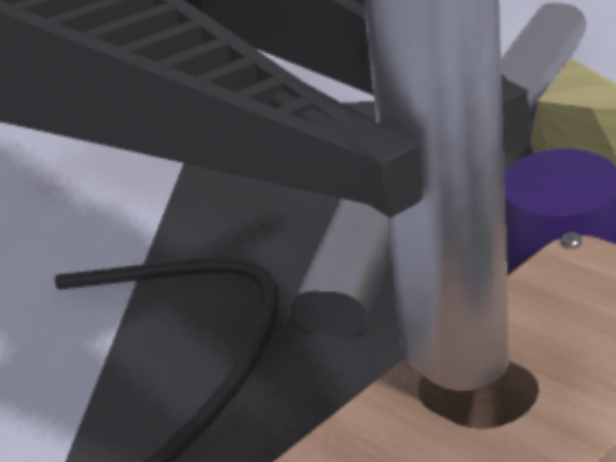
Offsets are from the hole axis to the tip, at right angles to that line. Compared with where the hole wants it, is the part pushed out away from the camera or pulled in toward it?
Pushed out
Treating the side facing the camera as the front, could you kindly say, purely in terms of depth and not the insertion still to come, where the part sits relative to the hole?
Behind it
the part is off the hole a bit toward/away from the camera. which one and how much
away, 4.5 mm
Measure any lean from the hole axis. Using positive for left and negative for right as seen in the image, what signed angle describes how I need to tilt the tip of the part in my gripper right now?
-6°
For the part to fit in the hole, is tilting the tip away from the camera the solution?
No
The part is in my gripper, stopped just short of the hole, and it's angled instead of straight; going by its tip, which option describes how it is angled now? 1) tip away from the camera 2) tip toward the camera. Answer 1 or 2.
1
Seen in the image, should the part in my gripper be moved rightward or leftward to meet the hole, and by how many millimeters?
Rightward, 3.3 mm
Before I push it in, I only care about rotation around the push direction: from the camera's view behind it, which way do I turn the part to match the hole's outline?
Counterclockwise
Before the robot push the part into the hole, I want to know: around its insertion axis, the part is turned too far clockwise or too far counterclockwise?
Too far clockwise
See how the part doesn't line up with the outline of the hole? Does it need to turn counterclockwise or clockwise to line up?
counterclockwise
